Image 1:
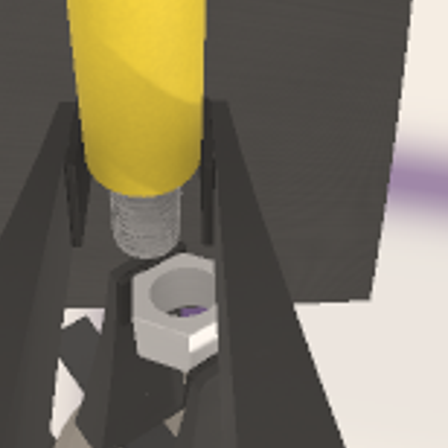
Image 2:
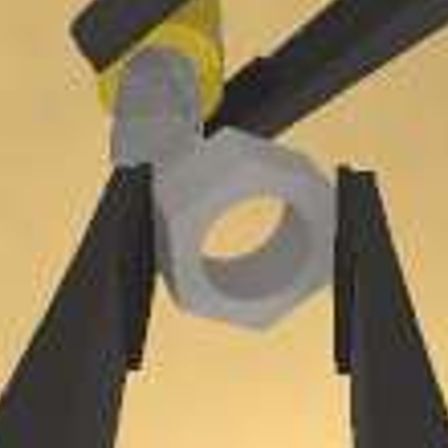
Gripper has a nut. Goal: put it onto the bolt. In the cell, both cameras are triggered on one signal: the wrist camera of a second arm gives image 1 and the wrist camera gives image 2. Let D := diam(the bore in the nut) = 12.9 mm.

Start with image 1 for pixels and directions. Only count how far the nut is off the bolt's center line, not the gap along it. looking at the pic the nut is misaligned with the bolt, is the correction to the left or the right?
to the left
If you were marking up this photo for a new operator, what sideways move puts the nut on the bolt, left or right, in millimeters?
Left, 6.6 mm
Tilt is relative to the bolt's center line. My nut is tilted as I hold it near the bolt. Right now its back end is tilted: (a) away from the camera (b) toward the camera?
b
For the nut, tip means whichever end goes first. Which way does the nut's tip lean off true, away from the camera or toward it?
Away
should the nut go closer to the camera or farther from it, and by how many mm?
farther from the camera, 6.4 mm
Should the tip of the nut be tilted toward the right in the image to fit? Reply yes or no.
yes
